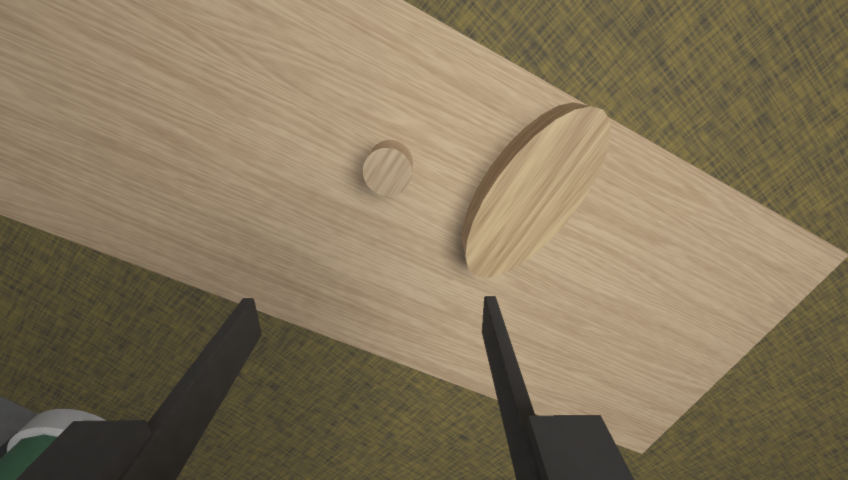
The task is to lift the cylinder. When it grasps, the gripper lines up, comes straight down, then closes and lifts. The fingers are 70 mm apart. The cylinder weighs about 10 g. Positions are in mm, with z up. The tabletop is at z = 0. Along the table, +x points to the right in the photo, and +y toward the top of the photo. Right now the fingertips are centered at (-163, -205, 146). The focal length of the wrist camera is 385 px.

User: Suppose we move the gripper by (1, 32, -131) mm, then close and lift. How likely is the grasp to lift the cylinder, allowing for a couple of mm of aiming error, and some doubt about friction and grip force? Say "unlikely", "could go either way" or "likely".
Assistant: unlikely

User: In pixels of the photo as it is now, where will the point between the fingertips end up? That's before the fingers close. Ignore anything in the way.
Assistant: (394, 140)

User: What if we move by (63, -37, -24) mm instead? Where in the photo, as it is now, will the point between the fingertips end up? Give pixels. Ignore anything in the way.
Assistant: (537, 355)

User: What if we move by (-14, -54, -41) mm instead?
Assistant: (358, 360)
